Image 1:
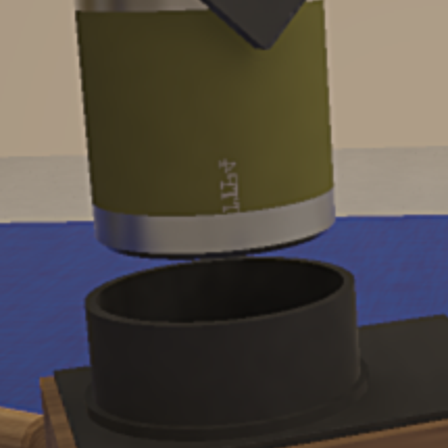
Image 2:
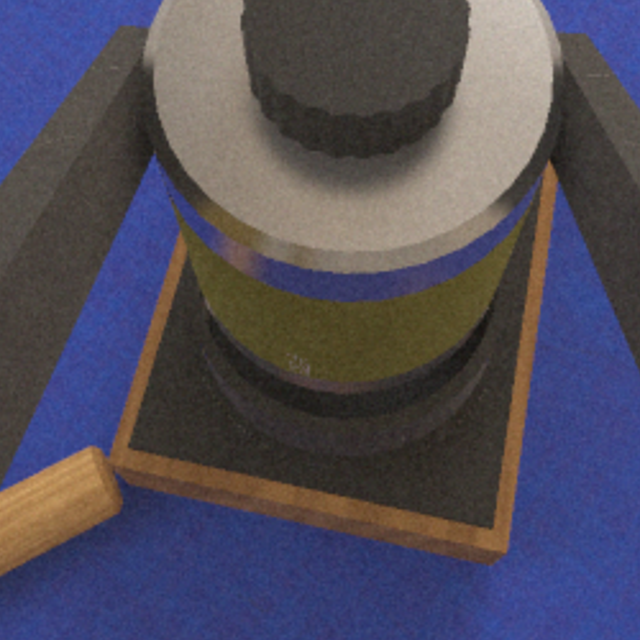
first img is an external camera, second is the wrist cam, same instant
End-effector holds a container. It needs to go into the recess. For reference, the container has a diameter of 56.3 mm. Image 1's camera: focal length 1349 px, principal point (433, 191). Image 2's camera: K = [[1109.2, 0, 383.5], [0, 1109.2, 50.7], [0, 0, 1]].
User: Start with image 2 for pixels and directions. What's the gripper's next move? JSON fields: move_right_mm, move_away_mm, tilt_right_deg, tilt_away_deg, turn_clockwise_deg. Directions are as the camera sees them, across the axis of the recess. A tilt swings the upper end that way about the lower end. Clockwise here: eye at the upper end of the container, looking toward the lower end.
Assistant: {"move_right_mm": 0.1, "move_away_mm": -0.1, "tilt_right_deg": 0, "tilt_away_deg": 0, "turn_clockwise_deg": 0}
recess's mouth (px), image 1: (221, 287)
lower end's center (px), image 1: (217, 233)
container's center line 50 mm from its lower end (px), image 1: (202, 21)
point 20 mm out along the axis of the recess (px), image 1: (215, 205)
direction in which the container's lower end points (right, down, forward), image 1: [0.04, 0.98, 0.19]
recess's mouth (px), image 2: (349, 263)
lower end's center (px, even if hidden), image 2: (348, 239)
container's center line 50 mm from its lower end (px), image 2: (352, 120)
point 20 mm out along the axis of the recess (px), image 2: (349, 227)
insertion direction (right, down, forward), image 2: [-0.03, 0.49, 0.87]
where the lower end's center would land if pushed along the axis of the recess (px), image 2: (348, 263)
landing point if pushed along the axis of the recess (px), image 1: (221, 287)
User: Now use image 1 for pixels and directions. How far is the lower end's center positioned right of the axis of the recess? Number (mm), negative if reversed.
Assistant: 0.0
